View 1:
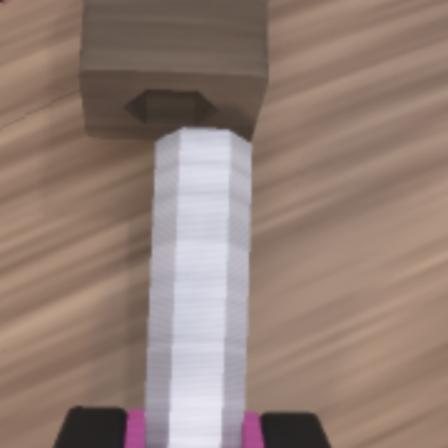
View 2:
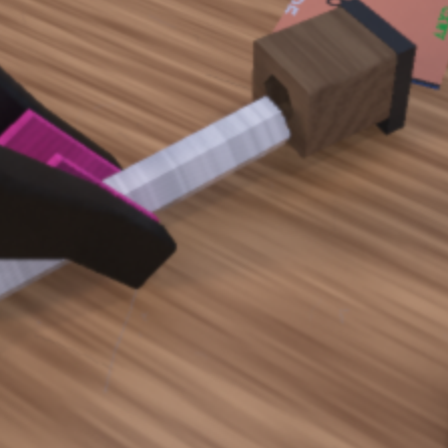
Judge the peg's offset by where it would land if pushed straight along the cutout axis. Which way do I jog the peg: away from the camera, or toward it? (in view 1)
toward

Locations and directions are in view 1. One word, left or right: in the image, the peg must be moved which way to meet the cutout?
left

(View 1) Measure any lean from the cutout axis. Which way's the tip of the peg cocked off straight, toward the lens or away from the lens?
Toward

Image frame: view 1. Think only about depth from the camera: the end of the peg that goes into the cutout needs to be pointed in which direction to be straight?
Away from the camera

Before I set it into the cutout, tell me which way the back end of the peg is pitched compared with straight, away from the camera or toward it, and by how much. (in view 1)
Away from the camera by 6°
